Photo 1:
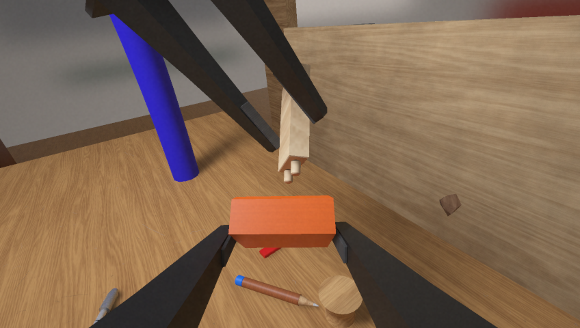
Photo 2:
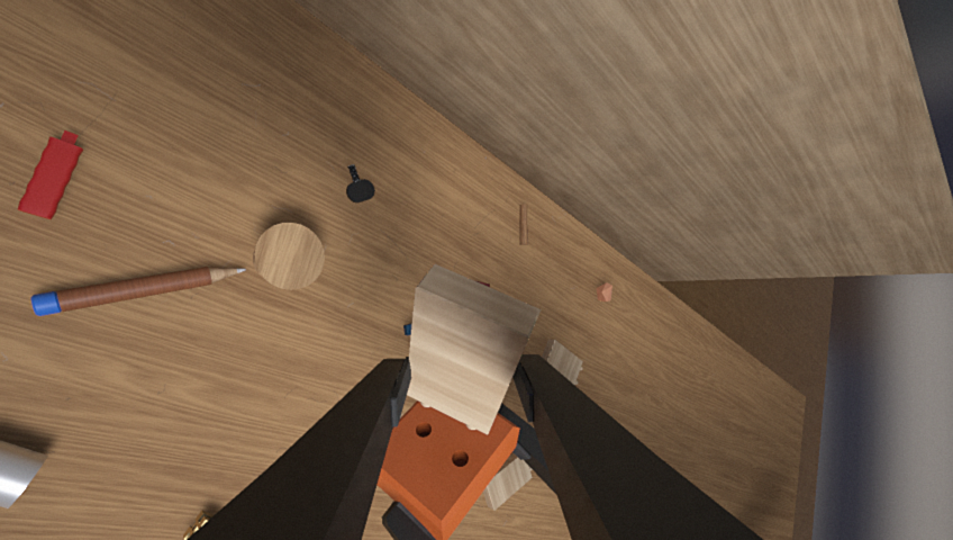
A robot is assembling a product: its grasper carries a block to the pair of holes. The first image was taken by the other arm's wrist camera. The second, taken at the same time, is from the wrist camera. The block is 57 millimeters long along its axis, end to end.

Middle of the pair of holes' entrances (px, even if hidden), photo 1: (281, 206)
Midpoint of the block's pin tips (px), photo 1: (291, 179)
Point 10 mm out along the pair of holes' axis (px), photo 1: (282, 186)
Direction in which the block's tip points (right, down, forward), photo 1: [-0.04, 0.96, -0.29]
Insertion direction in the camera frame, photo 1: [0.00, 0.91, -0.41]
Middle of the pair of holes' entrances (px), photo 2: (441, 443)
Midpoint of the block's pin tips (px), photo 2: (449, 412)
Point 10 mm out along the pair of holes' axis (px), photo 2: (440, 429)
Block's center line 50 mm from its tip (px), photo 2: (474, 316)
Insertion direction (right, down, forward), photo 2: [-0.02, 0.71, 0.70]
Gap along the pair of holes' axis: 14 mm
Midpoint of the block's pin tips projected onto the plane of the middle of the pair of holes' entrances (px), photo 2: (450, 433)
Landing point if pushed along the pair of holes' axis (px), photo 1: (291, 206)
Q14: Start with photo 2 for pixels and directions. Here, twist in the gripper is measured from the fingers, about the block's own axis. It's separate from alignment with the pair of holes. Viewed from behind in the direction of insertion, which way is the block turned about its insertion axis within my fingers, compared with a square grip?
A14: Clockwise
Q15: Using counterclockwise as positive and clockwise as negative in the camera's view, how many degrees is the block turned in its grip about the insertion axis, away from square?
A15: -25.8°
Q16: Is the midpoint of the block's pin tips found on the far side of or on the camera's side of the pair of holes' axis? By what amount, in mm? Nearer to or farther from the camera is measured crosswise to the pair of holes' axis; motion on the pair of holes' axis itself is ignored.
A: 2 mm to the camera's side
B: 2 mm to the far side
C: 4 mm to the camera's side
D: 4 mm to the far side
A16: D
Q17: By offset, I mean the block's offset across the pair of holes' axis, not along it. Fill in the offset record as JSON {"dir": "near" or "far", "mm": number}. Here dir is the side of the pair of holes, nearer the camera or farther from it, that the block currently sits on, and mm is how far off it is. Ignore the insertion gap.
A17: {"dir": "far", "mm": 4}
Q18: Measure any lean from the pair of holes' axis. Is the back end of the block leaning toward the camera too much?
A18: Yes
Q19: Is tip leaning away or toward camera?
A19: away
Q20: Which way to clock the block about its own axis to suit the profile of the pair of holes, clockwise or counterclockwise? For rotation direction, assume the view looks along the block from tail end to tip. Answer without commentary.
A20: Clockwise
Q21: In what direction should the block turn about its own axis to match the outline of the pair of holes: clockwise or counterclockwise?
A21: Clockwise
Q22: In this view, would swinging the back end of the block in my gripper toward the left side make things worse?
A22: No
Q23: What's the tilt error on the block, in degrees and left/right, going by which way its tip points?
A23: 7.3° left
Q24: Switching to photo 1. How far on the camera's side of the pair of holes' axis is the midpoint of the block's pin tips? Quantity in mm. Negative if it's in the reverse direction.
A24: 0
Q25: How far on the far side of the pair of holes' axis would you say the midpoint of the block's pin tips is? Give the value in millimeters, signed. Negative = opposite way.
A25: 0
